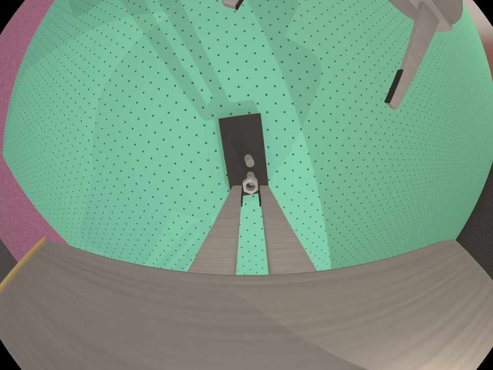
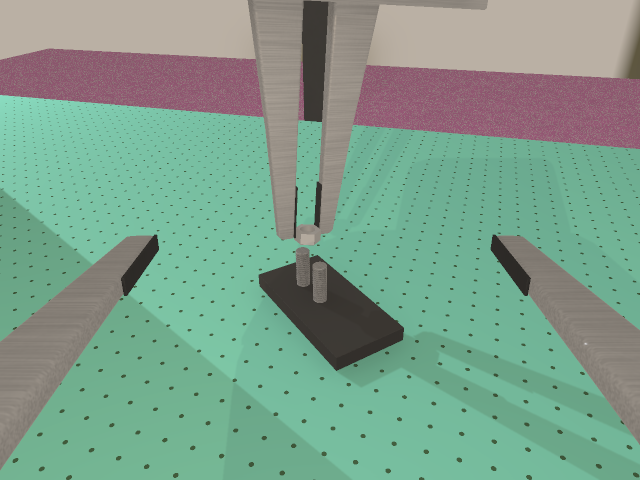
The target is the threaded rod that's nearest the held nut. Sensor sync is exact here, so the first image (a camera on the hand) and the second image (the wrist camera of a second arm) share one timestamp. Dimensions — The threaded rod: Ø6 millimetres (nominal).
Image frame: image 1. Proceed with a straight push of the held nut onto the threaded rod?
No. Tilt the held nut's tail end 5 degrees to the right, pivoting on its leading end. Move the held nut 1.7 mm to the right and 1.1 mm further from the camera. Then guide it straight on.

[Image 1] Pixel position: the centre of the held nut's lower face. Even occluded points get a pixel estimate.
(250, 183)

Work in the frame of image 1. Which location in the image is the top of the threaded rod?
(252, 182)

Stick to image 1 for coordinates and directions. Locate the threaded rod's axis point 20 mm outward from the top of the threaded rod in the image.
(256, 193)

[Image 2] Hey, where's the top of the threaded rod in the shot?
(302, 250)

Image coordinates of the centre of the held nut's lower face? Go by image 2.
(307, 240)

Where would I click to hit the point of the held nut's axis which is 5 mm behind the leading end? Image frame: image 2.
(307, 229)

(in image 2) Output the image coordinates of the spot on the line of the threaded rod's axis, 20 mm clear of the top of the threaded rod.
(301, 207)

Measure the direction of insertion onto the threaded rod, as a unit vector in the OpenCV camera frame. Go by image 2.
[0.01, 0.87, 0.50]

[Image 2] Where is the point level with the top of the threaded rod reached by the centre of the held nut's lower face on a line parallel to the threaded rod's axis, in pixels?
(307, 250)

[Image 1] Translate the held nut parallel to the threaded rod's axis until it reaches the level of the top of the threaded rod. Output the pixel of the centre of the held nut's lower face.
(249, 181)

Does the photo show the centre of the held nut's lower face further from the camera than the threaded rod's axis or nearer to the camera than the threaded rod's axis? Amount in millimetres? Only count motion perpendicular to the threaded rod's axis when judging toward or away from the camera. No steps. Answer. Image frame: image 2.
Further, 0.2 mm
